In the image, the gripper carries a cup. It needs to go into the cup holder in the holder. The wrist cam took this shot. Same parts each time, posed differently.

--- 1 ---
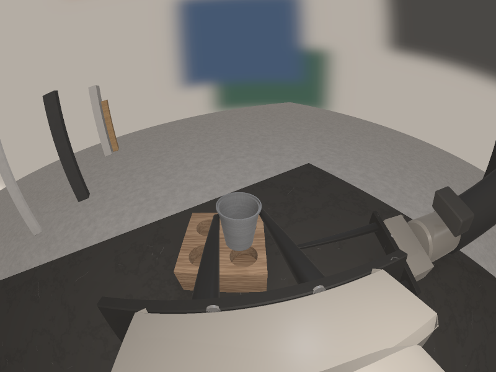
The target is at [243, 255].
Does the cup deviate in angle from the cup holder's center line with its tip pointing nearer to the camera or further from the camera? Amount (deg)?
0°
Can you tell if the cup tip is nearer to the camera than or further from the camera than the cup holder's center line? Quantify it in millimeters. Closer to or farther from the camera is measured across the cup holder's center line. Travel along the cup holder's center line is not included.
0 mm
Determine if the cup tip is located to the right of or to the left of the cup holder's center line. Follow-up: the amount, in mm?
left, 3 mm
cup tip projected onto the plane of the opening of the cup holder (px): [240, 256]
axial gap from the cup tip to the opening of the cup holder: 25 mm

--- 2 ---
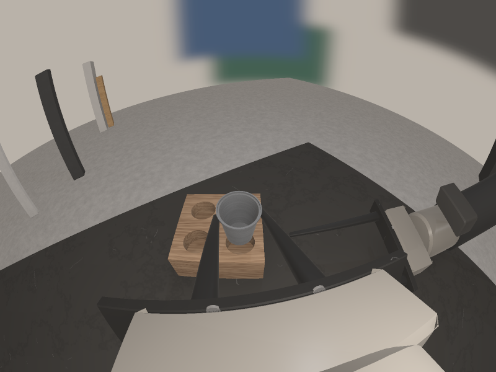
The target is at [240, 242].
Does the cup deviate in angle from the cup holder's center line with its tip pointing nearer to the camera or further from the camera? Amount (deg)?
further, 9°
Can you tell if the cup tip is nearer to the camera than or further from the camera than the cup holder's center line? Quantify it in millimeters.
further, 5 mm
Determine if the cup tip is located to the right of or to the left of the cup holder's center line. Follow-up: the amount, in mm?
0 mm
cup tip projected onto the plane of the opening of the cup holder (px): [239, 237]
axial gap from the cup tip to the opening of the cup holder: 8 mm

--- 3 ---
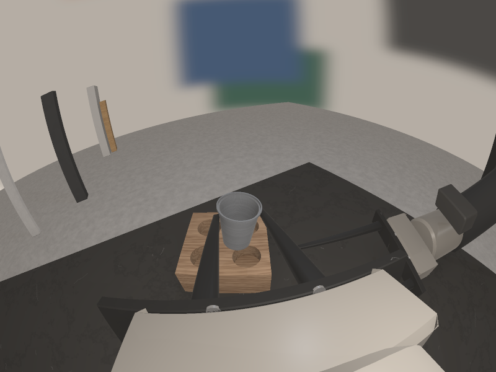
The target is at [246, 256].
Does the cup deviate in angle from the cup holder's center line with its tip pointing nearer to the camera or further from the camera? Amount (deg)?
further, 3°
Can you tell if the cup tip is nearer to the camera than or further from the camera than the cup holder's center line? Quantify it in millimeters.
further, 5 mm
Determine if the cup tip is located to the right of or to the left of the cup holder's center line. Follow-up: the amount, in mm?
left, 8 mm
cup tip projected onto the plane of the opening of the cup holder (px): [238, 253]
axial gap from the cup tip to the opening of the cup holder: 22 mm

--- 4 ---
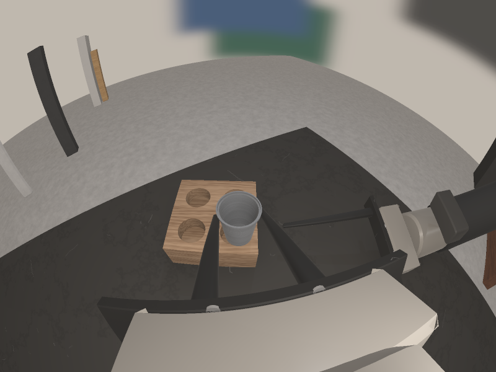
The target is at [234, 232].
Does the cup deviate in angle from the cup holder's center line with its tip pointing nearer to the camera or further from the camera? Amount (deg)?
0°
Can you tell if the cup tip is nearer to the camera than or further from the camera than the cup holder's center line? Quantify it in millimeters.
nearer, 5 mm
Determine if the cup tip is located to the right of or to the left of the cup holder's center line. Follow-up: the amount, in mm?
right, 4 mm
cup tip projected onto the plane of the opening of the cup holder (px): [238, 236]
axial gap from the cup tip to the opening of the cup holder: 4 mm

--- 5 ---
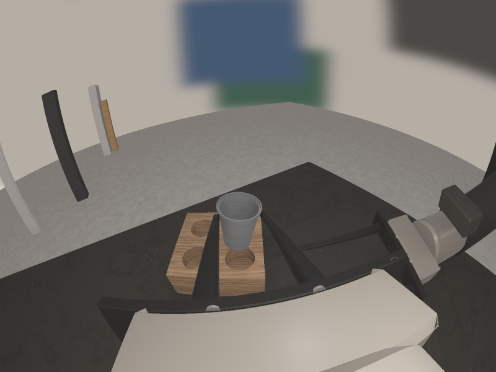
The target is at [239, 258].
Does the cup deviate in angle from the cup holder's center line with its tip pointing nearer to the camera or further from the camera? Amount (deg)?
further, 2°
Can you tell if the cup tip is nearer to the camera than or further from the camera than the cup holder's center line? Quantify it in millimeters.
further, 10 mm
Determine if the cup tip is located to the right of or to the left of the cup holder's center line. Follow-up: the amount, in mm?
0 mm
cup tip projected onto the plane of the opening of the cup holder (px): [238, 250]
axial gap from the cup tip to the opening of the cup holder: 17 mm

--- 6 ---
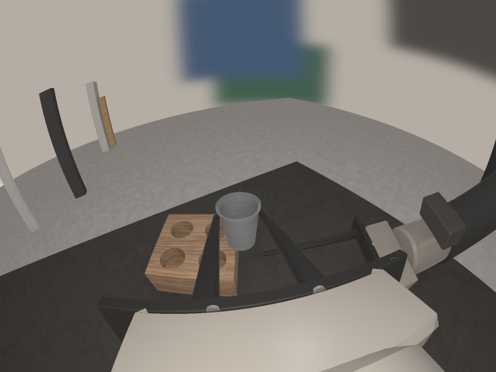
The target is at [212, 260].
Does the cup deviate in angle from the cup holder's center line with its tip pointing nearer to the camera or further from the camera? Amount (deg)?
nearer, 1°
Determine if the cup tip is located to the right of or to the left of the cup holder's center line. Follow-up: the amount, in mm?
right, 33 mm
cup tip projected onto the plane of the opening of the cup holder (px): [242, 254]
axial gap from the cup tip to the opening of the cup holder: 24 mm

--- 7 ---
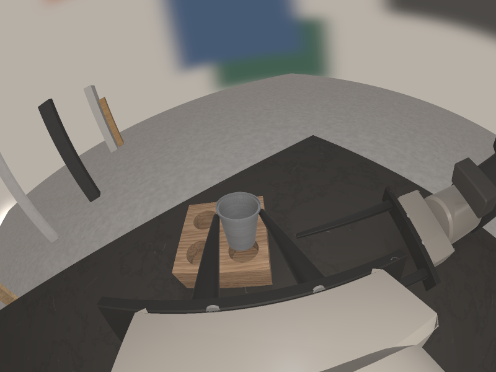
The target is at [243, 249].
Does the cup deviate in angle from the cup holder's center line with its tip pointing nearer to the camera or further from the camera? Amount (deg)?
nearer, 5°
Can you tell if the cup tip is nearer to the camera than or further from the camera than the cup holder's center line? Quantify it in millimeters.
further, 7 mm
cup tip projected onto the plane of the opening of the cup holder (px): [242, 243]
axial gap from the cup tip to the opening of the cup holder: 6 mm

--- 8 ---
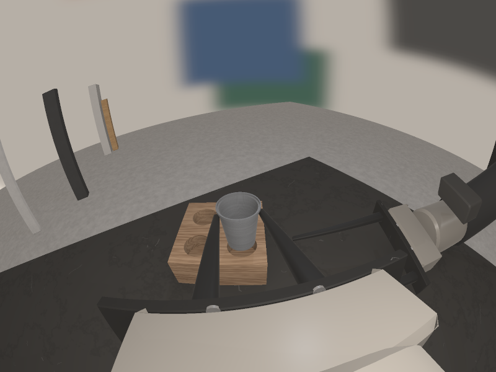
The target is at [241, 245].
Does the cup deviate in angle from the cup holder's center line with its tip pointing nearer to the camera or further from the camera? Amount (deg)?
0°
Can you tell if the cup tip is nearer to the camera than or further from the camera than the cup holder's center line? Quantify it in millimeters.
0 mm
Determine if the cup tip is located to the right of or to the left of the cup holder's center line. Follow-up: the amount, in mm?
0 mm
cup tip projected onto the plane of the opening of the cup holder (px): [241, 245]
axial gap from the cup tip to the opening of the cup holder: 8 mm
